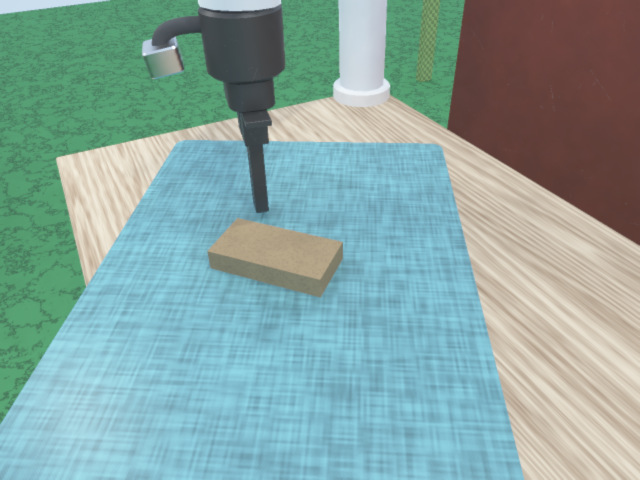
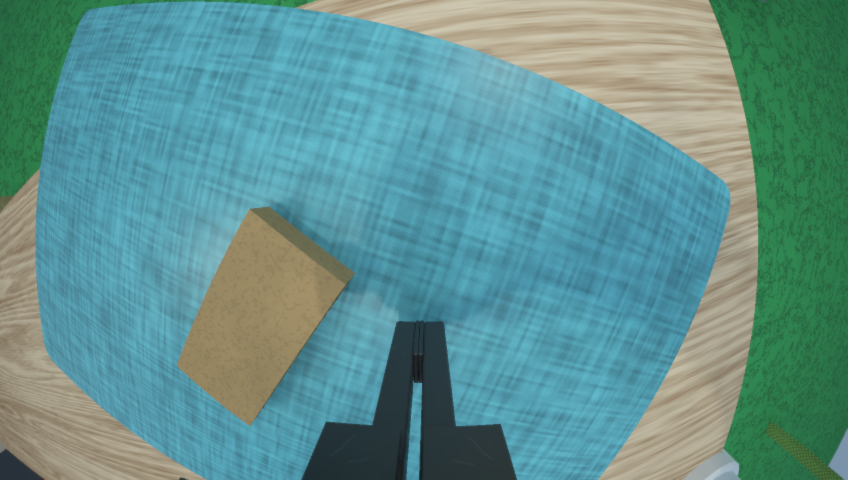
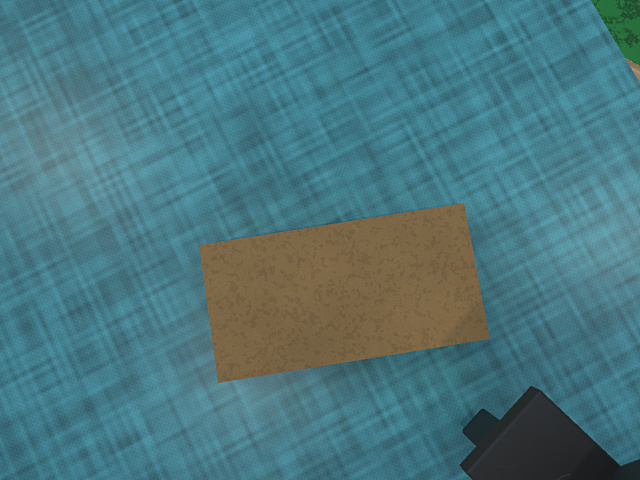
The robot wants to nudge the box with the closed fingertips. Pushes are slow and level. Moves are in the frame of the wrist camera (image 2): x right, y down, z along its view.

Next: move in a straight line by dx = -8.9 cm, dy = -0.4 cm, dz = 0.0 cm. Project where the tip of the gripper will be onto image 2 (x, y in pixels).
(258, 318)

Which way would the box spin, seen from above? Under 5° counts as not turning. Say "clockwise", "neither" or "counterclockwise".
counterclockwise

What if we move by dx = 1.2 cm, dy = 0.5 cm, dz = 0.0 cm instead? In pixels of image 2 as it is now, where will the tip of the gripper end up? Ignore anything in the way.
(444, 342)

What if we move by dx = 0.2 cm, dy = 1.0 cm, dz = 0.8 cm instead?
(423, 347)

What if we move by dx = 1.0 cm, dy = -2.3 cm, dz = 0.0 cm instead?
(440, 288)

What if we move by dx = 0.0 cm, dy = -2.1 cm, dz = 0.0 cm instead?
(420, 292)
